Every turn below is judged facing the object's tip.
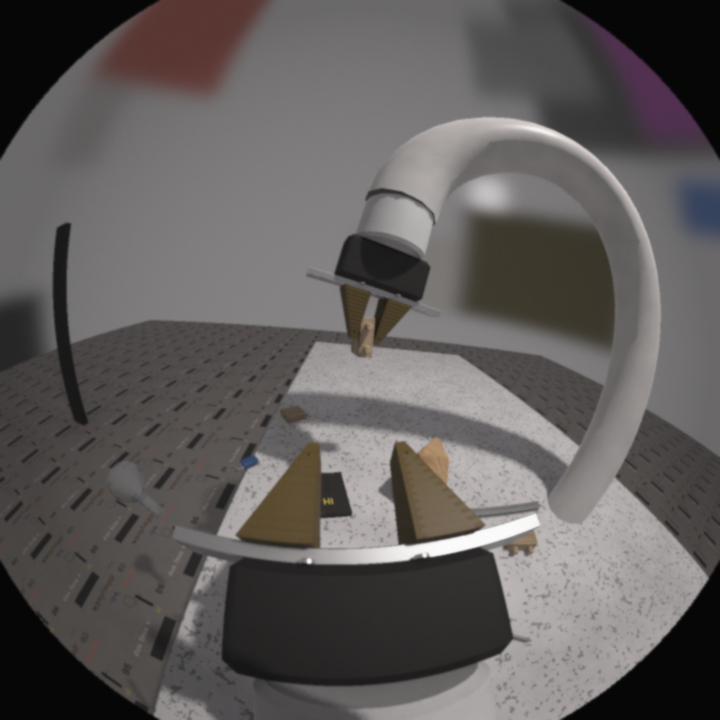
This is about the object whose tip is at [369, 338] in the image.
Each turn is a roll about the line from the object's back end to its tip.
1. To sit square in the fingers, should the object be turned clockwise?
Yes
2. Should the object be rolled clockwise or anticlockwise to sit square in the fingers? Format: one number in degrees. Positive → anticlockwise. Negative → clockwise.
-12
